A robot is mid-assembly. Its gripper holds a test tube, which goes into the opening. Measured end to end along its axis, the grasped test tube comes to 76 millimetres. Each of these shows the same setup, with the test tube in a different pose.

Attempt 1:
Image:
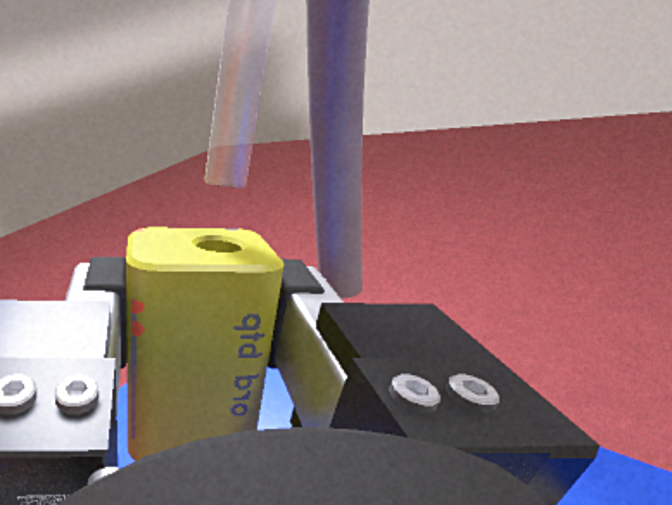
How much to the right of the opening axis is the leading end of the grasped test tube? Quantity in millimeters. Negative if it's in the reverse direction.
0.1
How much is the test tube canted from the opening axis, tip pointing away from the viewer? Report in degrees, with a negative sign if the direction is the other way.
-9.1
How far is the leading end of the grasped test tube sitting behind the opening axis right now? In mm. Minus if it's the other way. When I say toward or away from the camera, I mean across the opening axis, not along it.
4.8
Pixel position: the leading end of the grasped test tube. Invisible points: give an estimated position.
(224, 185)
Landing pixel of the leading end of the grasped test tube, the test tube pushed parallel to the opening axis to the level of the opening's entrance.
(219, 237)
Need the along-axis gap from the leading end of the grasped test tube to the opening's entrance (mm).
12.8

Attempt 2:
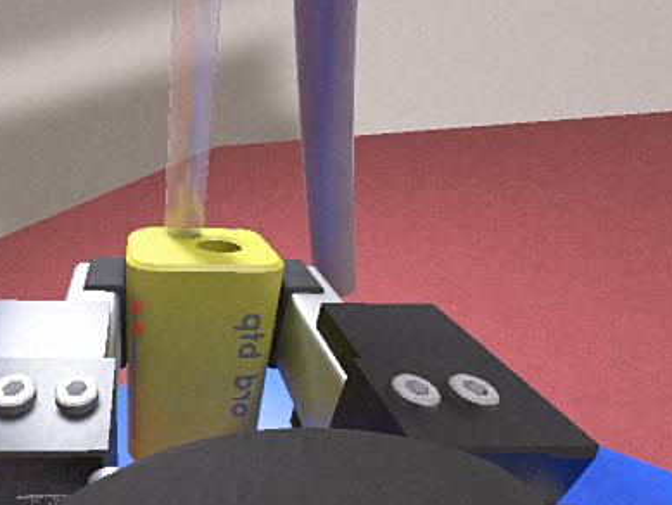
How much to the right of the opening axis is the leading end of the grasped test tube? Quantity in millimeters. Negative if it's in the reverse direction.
-8.8
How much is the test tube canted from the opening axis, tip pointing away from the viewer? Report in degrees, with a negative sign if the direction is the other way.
0.0
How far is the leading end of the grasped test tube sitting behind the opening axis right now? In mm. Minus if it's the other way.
6.0
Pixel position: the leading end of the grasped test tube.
(183, 233)
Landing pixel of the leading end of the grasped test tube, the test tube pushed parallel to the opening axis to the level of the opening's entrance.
(183, 233)
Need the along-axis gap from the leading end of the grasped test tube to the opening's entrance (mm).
0.1

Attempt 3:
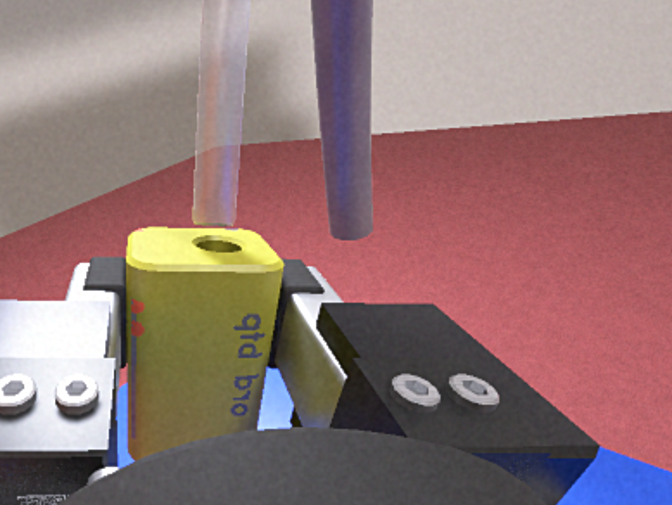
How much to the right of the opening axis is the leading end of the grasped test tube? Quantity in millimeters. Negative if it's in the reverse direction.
-1.7
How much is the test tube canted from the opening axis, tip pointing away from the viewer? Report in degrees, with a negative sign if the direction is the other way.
-11.1
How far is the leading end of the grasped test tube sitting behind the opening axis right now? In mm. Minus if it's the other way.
-1.2
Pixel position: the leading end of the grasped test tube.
(213, 224)
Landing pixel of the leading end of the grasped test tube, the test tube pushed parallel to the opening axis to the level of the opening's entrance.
(211, 244)
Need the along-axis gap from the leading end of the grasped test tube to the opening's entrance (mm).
4.9

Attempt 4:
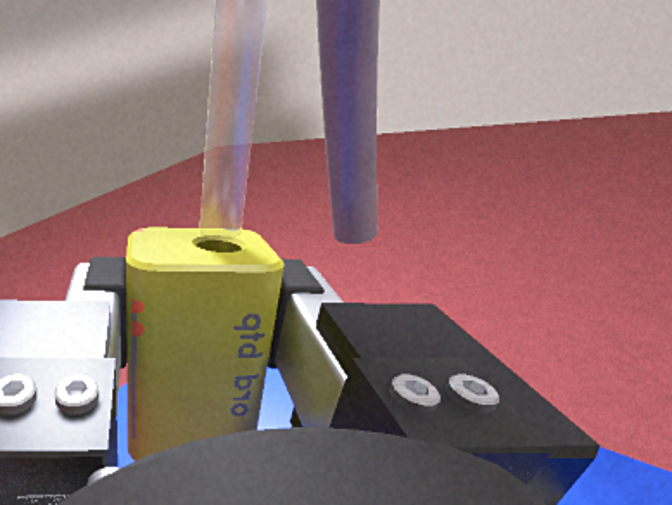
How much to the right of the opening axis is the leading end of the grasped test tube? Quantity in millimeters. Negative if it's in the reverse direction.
0.0
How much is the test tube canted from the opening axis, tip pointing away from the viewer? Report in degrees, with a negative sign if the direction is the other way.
0.0
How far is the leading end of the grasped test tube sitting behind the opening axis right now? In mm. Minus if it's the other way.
0.0
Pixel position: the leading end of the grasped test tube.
(219, 234)
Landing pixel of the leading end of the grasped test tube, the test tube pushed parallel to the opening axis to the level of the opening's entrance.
(219, 243)
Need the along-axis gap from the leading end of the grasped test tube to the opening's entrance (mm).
2.3

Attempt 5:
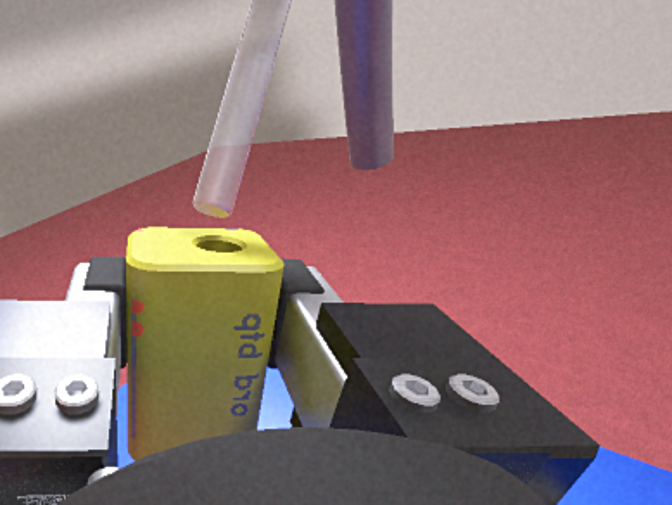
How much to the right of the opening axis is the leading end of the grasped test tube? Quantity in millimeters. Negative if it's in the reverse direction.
-2.5
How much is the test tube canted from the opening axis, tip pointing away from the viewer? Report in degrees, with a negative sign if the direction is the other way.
-29.6
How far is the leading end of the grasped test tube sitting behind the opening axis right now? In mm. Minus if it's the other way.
4.3
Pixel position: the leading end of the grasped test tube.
(211, 210)
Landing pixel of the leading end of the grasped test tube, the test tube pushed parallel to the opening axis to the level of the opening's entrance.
(209, 237)
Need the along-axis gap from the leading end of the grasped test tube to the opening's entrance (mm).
6.7

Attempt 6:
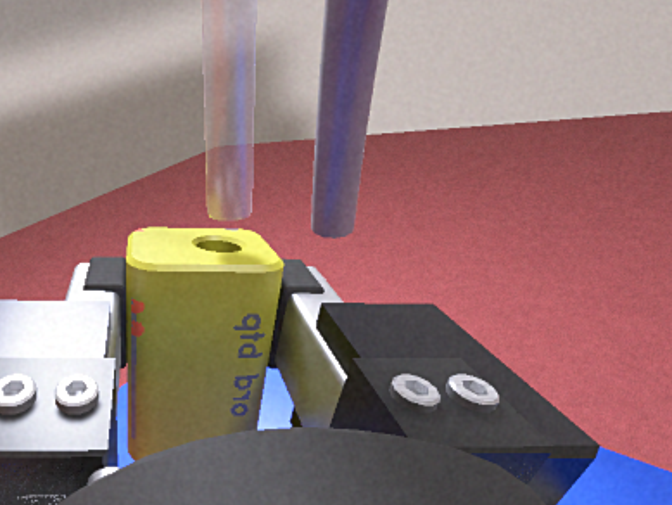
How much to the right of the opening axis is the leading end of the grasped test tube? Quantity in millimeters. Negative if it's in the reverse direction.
1.7
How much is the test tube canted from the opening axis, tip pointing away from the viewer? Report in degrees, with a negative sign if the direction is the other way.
2.2
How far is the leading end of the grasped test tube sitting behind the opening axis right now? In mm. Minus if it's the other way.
-3.8
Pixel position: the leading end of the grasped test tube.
(229, 215)
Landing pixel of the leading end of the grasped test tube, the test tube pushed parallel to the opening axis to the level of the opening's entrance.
(226, 248)
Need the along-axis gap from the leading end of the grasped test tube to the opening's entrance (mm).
8.0
